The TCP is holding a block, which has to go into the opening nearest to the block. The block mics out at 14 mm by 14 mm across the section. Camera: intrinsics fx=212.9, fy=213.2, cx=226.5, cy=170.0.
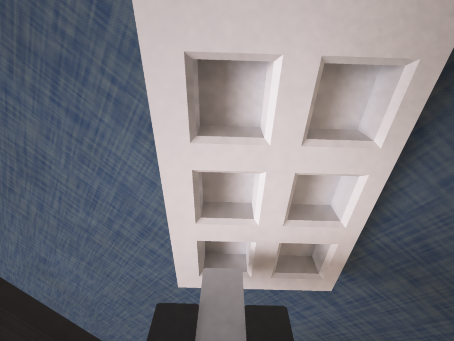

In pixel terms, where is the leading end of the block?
[222, 278]
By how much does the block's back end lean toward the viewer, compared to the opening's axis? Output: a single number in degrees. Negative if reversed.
0.1
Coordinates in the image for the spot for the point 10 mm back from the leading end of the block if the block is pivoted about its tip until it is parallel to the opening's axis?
[221, 306]
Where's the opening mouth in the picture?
[225, 260]
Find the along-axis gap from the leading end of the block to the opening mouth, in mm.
8.3
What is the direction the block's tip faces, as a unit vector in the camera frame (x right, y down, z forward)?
[0.01, -0.52, 0.86]
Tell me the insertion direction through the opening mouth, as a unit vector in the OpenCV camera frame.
[0.01, -0.52, 0.85]
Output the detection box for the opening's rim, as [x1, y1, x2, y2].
[201, 243, 251, 275]
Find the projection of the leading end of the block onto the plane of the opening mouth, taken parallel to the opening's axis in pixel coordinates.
[223, 259]
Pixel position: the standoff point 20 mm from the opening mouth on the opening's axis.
[224, 312]
